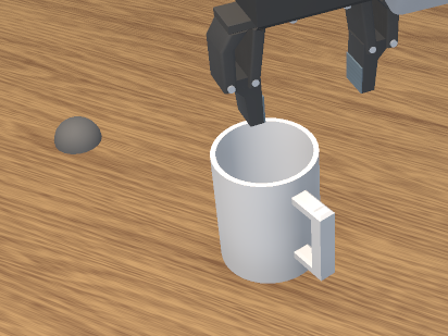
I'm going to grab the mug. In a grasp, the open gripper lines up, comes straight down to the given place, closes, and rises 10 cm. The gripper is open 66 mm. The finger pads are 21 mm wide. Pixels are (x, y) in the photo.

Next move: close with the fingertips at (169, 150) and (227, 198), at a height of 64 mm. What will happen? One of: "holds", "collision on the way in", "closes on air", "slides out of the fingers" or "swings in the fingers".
collision on the way in
